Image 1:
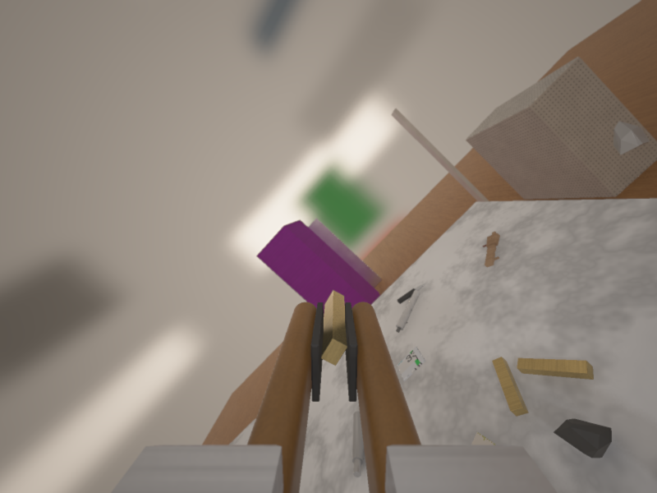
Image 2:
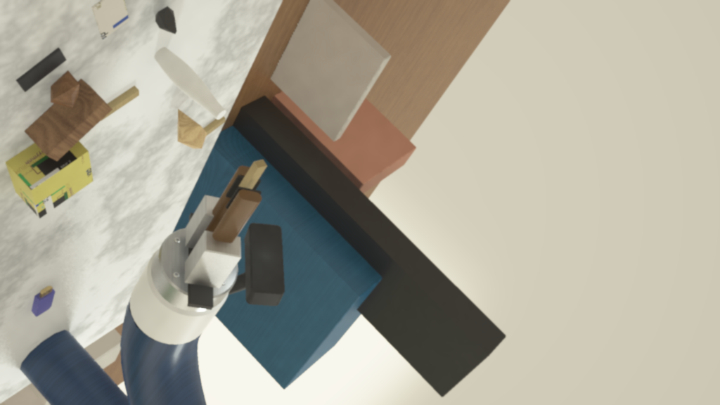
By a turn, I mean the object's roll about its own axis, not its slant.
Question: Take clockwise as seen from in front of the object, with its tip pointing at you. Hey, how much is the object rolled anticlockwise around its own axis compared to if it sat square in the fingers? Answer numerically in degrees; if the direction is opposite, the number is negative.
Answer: +29
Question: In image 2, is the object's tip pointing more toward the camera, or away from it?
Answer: toward
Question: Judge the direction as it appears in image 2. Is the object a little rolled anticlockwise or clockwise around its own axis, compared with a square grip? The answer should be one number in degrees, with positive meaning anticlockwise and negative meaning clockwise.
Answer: +29
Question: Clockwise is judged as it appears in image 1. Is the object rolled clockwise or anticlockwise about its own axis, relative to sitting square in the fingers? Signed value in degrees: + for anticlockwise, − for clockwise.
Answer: -29
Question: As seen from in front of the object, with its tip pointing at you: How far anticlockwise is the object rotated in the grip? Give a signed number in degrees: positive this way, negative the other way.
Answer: +29
